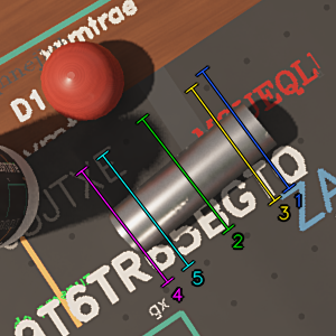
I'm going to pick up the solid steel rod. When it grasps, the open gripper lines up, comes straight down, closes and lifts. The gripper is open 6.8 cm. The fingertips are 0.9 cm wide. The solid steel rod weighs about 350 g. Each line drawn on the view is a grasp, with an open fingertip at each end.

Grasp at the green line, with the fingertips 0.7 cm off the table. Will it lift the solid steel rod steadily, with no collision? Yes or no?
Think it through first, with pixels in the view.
Open fingertips: (142, 118) and (228, 229)
Way in: clear.
The fingers overlap it by 1.9 cm from their tips.
Width at the pads: 2.6 cm
Once gripped, the pads press on it head-on.
Weight: about 350 g
Center of mass: (193, 177), 0.3 cm horizontally from the middle of where it's gripped
The pads can hold that.
Answer: Yes
